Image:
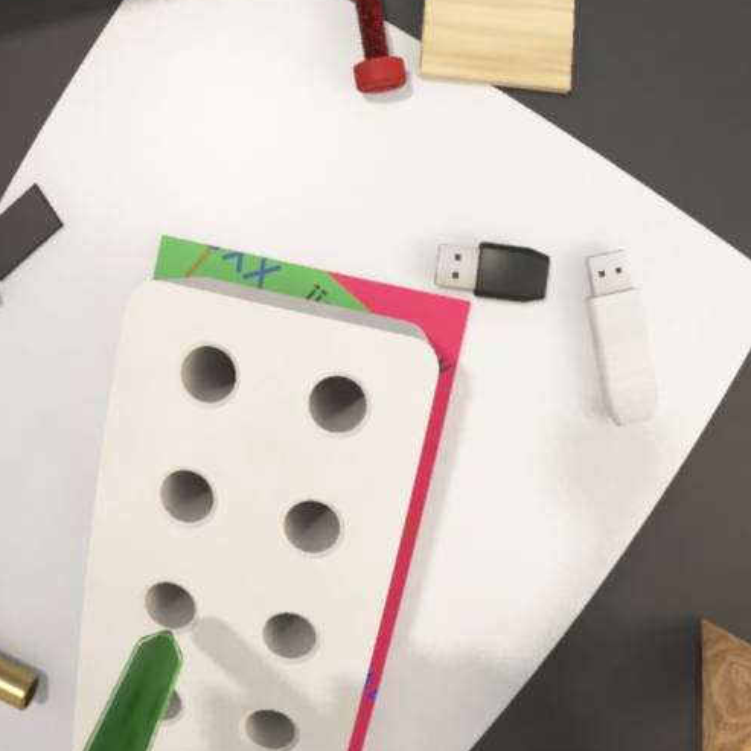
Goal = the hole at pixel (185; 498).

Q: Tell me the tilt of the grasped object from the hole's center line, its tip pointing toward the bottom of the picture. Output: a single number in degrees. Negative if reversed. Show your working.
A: Tip at (167, 634)
30 mm back along its center line: (138, 703)
If it were straight, that would be at (129, 699)
The difference has a component of 2.8 px toward the bottom of the picture
At about 3.99 px/mm, that's 2.8 / 3.99 = 0.7 mm
Its tail end leans asin(0.7 / 30) = 1° that way, so its tip points toward the top of the picture
So: -1
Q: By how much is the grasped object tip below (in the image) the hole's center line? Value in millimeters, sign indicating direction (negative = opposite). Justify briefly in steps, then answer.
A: Tip at (167, 634), hole at (185, 498)
Gap along the axis ≈ 15.8 mm
Pushed straight in, it lands at (184, 606)
Its miss has a component of 109.8 px toward the bottom of the picture
Scale that way ≈ 3.64 px/mm
Offset = 109.8 / 3.64 = 30.2 mm
So: 30.2
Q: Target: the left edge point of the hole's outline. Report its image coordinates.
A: (158, 496)
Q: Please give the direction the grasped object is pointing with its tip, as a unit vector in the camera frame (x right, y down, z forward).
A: [-0.06, 0.00, 1.00]
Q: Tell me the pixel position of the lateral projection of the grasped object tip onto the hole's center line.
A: (167, 518)
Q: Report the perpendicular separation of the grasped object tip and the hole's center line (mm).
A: 30.3 mm
